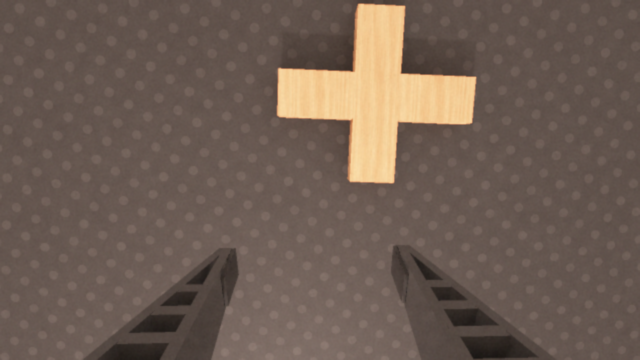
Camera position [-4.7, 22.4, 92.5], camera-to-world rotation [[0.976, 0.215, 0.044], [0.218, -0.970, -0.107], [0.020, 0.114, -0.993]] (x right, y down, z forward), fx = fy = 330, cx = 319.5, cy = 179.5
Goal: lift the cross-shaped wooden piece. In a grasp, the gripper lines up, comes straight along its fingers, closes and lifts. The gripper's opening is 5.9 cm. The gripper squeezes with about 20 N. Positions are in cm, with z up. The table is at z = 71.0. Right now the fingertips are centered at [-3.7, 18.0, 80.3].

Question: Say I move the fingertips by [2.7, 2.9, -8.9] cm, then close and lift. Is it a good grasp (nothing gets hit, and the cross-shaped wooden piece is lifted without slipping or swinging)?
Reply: Yes

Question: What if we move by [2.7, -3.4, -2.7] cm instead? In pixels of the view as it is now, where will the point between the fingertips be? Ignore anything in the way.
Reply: [355, 318]

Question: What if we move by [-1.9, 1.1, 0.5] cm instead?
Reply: [271, 226]

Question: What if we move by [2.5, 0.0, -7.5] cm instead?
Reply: [354, 224]

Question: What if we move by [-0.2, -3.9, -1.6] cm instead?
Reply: [290, 330]
